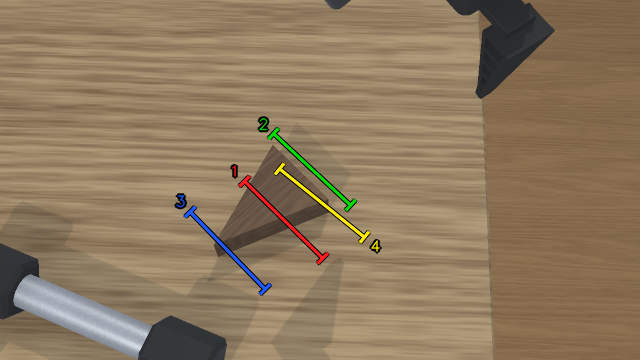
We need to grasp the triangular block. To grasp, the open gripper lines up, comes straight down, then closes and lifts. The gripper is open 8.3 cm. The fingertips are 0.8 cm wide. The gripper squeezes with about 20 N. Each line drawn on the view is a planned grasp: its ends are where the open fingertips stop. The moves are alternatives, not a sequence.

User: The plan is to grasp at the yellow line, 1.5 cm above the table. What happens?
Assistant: A finger hits the triangular block on the way in.

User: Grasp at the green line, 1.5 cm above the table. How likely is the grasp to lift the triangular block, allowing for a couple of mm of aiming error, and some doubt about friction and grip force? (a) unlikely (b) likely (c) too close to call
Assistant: a
